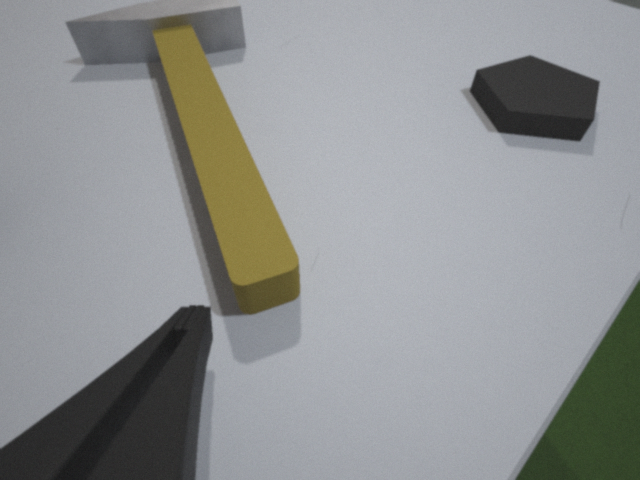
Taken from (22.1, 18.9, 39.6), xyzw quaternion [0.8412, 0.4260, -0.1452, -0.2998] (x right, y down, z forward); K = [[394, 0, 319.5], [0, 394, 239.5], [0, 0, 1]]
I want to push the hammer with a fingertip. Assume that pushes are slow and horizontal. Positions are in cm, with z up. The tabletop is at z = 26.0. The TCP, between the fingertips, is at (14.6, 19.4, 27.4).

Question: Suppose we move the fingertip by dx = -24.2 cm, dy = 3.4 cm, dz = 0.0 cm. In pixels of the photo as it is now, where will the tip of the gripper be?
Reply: (88, 34)

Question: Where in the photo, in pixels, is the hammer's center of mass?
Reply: (179, 37)

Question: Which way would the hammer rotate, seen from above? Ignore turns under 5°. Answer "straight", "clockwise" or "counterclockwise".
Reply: clockwise
